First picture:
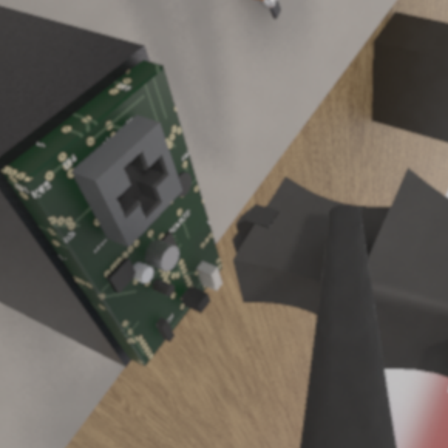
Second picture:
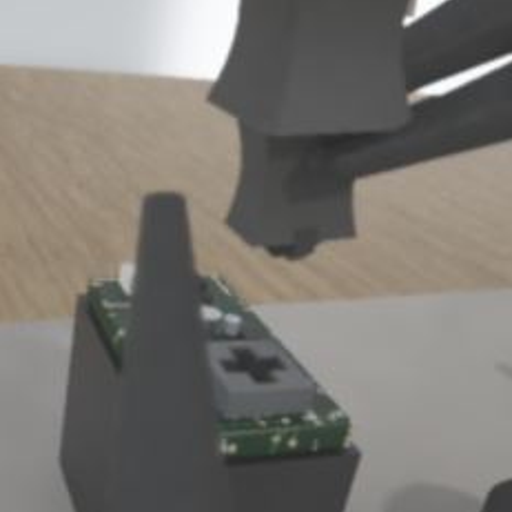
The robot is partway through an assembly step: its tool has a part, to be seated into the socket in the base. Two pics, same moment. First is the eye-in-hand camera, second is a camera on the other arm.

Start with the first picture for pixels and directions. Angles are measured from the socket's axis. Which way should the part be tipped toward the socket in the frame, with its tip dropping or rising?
rising

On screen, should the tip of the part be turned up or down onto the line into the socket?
up

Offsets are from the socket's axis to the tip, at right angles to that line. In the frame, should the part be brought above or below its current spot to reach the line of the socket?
Above

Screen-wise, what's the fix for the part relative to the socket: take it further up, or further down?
Take it further up on the screen.

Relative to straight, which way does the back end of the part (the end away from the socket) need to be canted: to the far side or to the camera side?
Camera side

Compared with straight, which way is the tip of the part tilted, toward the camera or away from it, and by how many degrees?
Toward the camera, 4°

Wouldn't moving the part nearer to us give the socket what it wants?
No
